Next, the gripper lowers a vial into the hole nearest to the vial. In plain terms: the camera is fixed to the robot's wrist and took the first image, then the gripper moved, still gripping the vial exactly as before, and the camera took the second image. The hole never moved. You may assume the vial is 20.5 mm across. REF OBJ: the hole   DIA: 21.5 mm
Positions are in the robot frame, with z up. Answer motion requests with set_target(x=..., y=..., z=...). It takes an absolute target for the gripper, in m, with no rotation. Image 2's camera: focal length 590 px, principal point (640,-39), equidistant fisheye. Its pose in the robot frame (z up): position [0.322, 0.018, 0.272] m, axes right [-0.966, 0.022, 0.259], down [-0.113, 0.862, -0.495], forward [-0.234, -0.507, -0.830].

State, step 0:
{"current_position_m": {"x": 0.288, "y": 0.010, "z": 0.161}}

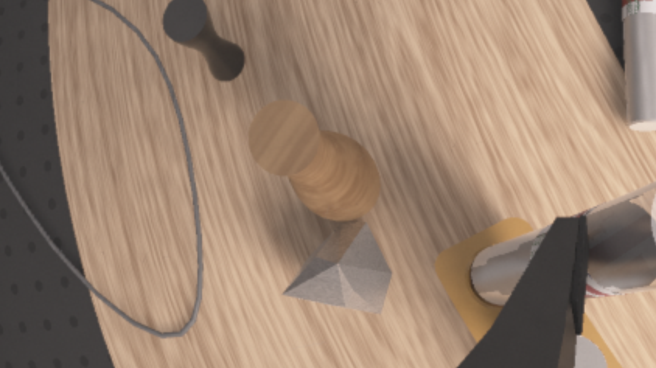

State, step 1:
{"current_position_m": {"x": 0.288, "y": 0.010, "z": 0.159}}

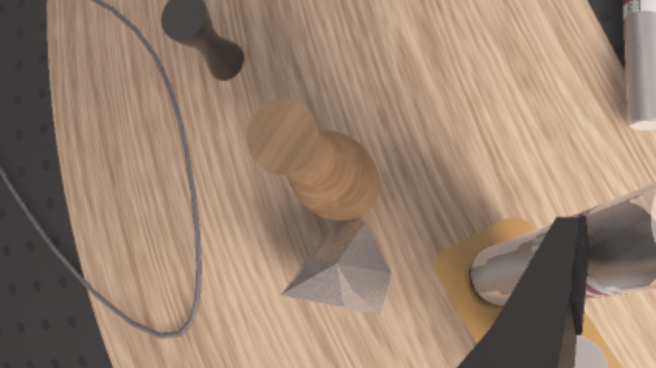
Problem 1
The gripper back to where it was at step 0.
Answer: set_target(x=0.288, y=0.010, z=0.161)

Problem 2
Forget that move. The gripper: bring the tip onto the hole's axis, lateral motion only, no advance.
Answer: set_target(x=0.288, y=0.011, z=0.159)
